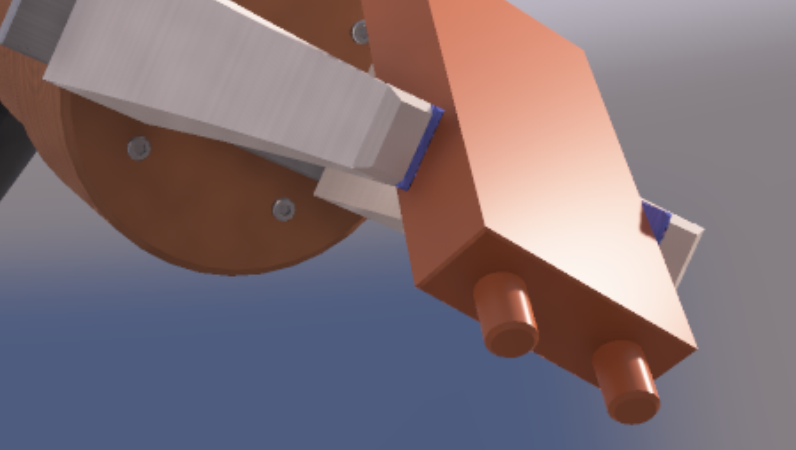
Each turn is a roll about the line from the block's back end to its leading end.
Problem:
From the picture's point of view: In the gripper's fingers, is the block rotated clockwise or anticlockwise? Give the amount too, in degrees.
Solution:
clockwise, 6°
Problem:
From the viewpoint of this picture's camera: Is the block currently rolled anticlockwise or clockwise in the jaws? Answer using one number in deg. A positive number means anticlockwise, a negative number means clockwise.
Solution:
-6
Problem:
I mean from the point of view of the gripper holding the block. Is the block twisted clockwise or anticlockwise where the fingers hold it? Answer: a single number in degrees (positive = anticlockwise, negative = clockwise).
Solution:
6
